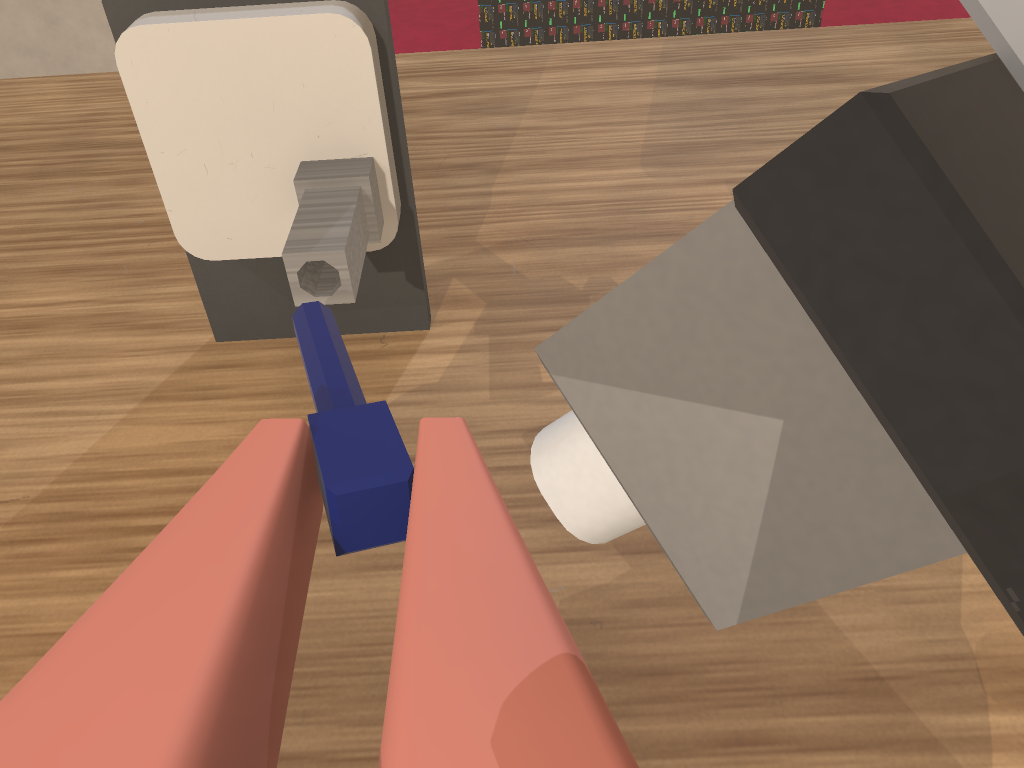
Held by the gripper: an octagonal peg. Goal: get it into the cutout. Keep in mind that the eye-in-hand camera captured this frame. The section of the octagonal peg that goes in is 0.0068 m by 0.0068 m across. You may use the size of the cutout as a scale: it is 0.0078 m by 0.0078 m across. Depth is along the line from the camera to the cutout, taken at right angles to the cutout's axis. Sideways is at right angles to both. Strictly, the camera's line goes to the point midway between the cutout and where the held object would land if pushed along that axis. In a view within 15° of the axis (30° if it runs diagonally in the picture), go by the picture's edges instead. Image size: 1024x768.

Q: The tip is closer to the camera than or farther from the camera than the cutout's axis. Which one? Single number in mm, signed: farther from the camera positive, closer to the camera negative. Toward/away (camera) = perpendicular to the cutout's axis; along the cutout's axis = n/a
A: 0.5
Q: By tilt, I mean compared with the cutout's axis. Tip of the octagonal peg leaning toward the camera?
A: No
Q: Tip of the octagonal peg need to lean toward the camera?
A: Yes
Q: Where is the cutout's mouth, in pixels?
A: (319, 279)
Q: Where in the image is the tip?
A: (312, 318)
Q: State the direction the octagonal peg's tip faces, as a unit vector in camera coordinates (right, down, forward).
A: [-0.32, -0.44, 0.84]
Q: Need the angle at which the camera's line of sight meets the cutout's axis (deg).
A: 34
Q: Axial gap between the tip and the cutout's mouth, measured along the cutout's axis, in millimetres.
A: 12.0 mm
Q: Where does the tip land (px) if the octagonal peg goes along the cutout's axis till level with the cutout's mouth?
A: (322, 282)
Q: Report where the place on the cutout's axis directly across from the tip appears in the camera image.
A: (308, 315)
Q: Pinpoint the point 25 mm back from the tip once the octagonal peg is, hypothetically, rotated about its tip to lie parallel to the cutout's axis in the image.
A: (287, 411)
